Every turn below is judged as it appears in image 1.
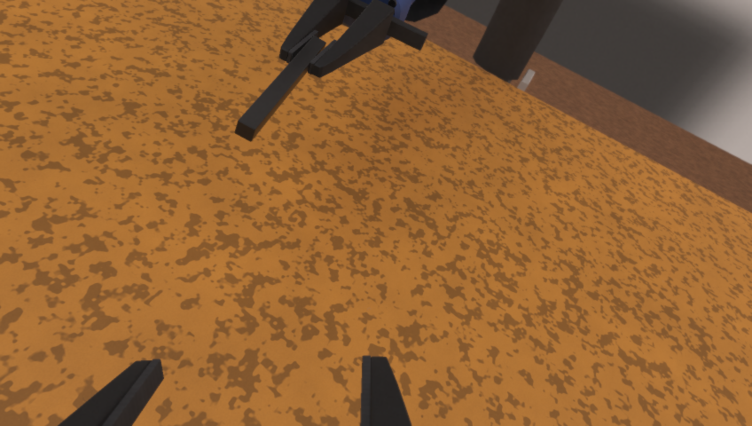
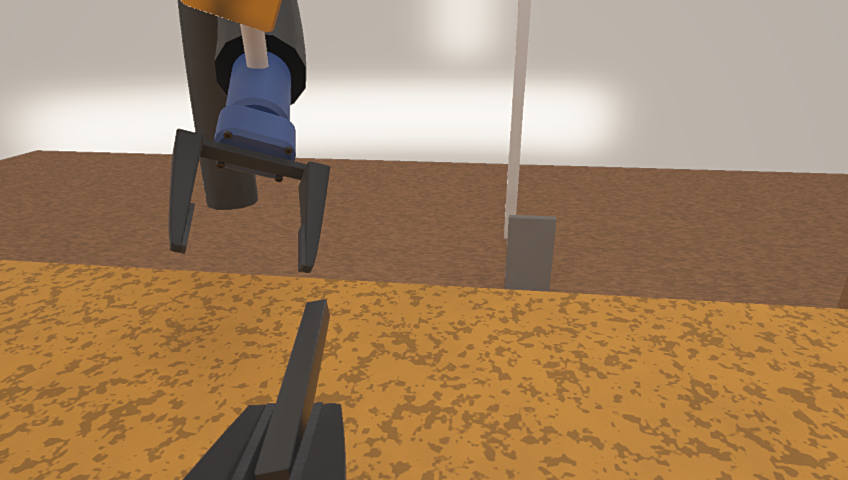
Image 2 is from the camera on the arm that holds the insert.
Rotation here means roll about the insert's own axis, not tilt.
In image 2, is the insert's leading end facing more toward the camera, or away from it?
Away
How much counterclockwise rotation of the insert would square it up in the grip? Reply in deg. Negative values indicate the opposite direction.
8
